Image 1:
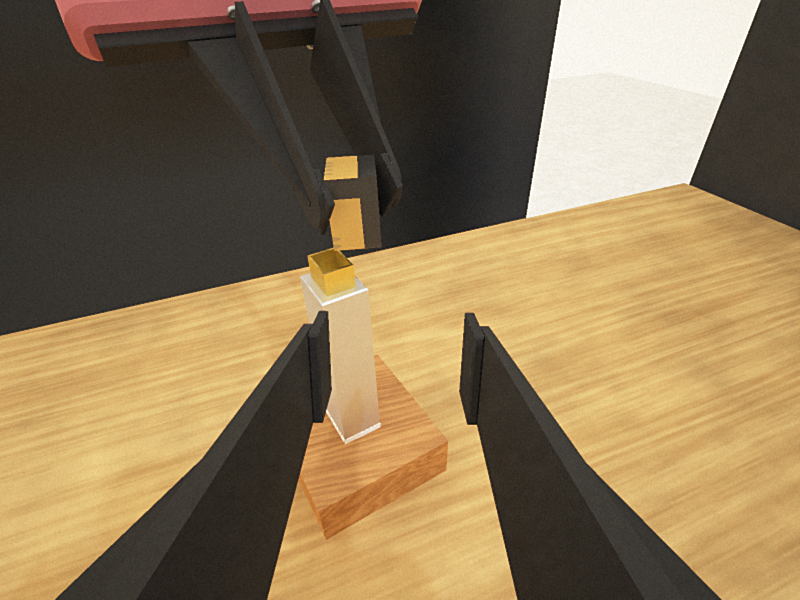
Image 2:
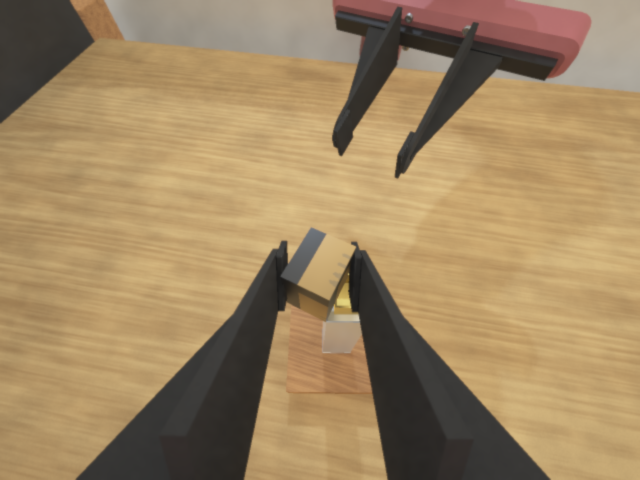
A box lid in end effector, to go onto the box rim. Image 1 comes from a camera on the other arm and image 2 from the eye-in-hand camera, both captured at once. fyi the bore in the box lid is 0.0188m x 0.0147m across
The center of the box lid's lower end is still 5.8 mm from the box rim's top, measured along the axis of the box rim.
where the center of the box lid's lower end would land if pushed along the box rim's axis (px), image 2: (318, 294)
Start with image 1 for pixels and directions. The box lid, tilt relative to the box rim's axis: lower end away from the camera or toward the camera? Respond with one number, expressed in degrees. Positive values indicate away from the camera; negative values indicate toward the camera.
+0.2
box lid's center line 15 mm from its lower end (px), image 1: (353, 201)
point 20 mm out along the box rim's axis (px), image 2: (353, 272)
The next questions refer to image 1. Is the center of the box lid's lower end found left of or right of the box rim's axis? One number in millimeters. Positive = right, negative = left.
+12.2
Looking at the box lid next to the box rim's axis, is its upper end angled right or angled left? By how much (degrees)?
0.7° left
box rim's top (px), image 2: (348, 289)
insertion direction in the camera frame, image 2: [-0.01, 0.51, 0.86]
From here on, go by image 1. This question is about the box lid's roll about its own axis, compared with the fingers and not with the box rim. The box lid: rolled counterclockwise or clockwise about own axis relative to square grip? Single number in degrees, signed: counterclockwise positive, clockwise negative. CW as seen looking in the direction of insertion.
-26.0
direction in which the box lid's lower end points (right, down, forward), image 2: [-0.02, 0.51, 0.86]
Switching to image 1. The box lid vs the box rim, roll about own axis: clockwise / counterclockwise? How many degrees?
26.0° clockwise
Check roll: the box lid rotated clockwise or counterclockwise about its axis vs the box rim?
clockwise
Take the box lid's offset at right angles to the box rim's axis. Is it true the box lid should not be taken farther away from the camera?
Yes
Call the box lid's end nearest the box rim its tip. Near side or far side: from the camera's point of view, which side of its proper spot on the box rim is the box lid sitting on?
Far side
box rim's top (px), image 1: (330, 260)
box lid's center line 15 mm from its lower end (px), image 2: (318, 276)
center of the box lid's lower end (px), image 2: (318, 289)
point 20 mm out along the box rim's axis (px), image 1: (323, 214)
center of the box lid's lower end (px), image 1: (357, 235)
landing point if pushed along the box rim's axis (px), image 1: (358, 247)
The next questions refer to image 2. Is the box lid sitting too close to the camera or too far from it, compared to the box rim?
Too close
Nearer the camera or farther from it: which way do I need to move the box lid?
Farther from it.
